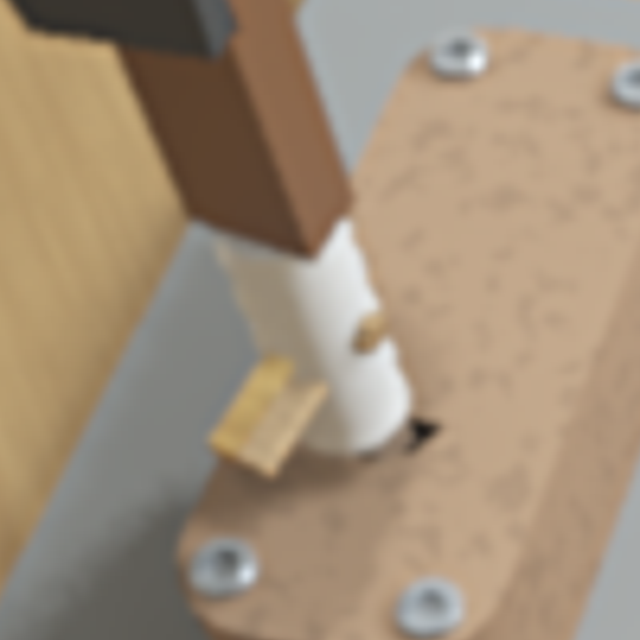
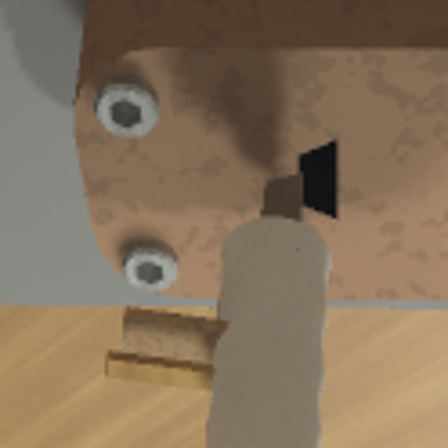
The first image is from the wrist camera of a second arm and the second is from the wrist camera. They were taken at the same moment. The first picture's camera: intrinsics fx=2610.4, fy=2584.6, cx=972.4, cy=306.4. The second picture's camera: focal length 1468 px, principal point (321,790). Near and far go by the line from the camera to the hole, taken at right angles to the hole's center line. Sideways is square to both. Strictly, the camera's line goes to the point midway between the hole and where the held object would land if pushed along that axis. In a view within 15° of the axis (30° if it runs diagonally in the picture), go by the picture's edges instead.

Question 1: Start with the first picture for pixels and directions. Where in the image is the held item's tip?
(361,440)

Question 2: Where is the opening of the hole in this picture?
(390,431)

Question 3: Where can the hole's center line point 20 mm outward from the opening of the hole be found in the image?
(341,307)

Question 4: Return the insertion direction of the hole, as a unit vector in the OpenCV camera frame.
[0.03, 0.58, 0.81]

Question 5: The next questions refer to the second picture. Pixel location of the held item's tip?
(279,205)

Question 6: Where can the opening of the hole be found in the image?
(318,180)

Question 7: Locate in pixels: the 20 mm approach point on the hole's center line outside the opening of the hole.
(314,342)

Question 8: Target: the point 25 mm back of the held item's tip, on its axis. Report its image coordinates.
(264,422)

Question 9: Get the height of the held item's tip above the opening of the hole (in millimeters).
3.8 mm

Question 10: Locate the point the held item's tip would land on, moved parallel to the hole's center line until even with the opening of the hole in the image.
(280,175)

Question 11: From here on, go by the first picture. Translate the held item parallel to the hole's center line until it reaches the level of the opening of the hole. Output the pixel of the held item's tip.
(370,462)

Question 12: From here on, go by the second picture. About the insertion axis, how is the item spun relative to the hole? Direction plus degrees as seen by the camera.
CW 9°

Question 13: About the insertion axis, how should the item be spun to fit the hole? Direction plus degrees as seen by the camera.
CCW 9°

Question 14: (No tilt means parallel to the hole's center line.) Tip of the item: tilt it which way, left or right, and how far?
2° to the left

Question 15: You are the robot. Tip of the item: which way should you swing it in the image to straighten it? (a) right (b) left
b

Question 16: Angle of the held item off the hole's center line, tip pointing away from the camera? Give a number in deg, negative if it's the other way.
-2

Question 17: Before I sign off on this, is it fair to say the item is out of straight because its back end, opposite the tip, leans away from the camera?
Yes

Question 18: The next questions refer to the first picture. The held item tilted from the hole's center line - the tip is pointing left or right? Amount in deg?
Left, 1°

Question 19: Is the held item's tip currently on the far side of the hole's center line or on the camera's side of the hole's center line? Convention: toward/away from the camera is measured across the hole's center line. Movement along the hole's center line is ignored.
Camera's side

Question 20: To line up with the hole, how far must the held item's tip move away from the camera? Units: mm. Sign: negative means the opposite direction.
2.5
